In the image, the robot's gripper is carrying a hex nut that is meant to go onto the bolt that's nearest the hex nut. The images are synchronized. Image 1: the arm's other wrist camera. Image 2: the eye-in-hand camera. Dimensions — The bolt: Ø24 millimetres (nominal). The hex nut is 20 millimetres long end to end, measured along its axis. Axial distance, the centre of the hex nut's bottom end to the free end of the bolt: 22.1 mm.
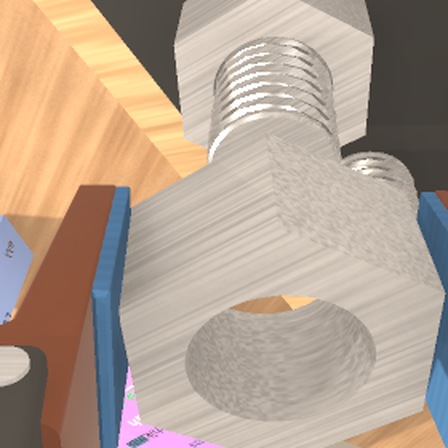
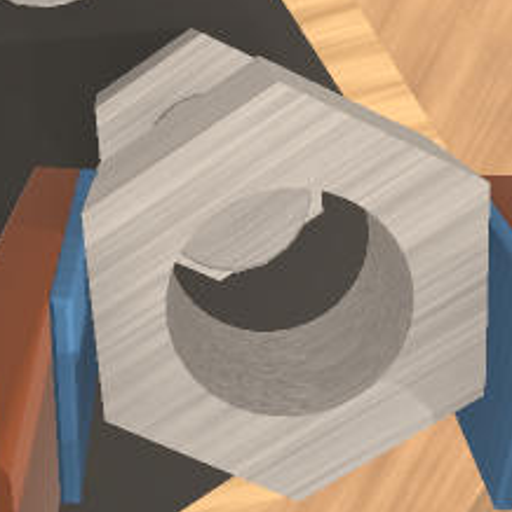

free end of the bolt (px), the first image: (273, 170)
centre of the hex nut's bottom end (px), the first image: (267, 257)
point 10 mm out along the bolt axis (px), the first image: (273, 206)
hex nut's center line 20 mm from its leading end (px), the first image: (279, 361)
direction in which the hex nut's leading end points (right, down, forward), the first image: [0.01, -0.61, 0.79]
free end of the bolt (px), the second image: (233, 196)
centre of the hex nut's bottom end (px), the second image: (267, 239)
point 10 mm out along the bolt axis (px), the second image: (244, 214)
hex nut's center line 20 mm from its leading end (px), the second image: (288, 305)
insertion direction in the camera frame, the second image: [-0.08, -0.23, 0.97]
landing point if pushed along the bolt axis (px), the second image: (239, 197)
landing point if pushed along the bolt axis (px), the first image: (267, 169)

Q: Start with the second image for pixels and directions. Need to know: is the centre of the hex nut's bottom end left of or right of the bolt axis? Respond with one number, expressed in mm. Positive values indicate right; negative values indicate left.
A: 0.9

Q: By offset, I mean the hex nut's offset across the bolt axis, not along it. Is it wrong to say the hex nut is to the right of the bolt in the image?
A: No

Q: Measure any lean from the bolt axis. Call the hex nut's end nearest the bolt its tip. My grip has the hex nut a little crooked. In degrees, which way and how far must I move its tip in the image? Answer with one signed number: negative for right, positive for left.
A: 5°

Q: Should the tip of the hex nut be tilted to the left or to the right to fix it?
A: The tip should be tilted to the left.

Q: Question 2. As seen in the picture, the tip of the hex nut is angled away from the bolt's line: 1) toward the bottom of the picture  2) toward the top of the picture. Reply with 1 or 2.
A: 2

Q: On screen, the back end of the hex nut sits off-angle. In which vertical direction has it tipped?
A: Down
